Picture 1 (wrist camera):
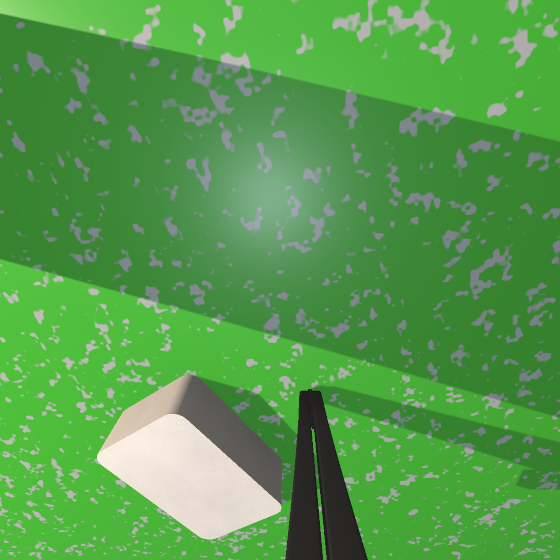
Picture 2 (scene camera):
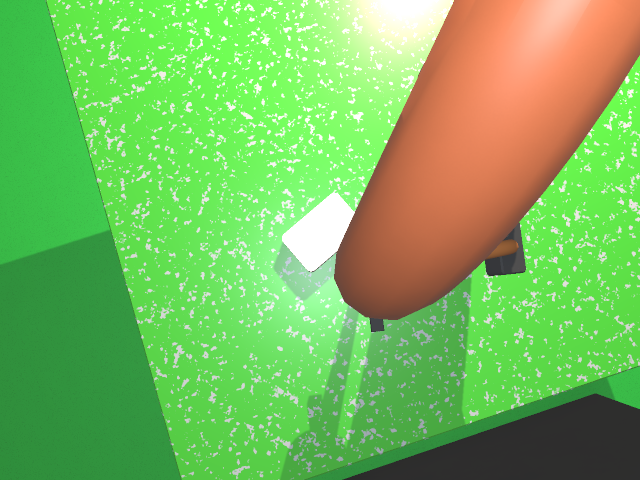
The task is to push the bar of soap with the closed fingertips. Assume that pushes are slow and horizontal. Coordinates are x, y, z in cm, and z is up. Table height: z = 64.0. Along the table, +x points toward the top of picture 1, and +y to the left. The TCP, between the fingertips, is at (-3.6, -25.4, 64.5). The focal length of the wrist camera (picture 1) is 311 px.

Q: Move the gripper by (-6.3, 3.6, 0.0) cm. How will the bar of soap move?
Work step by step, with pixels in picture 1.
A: The push goes from (309, 396) to (247, 474).
In picture 1, it goes mostly down.
The center of mass is at (199, 461). Projected to the push's height, it's at (202, 448).
The push's line passes right of the center of mass.
Pushing down, right of the center of mass, turns it clockwise.
Answer: It slides, and turns clockwise by about 30° (seen from above).
